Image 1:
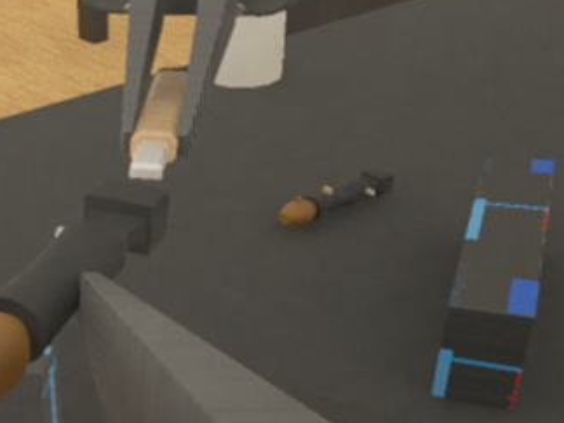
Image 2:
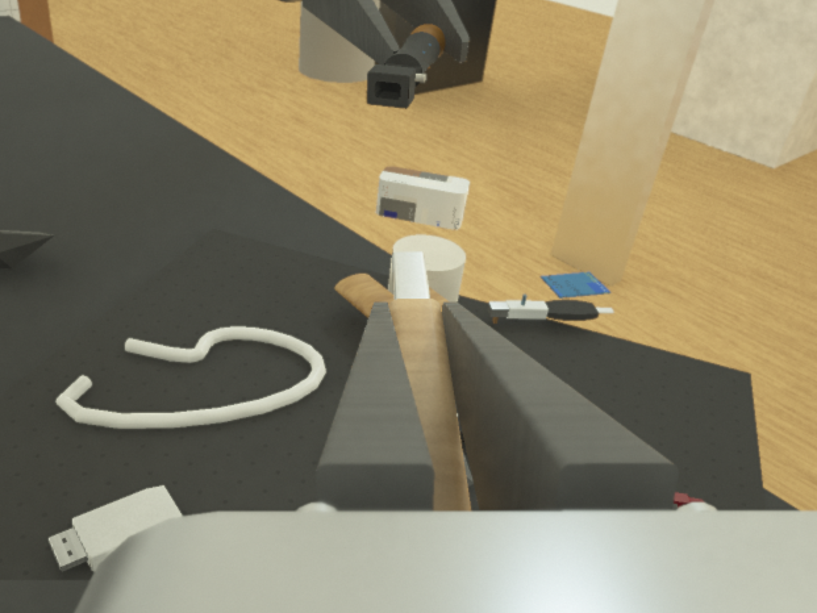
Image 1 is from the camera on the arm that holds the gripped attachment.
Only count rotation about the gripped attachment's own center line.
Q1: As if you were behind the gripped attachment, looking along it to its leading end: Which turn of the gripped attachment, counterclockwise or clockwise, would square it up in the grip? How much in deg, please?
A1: Clockwise, 4°
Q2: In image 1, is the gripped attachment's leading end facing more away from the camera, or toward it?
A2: Away
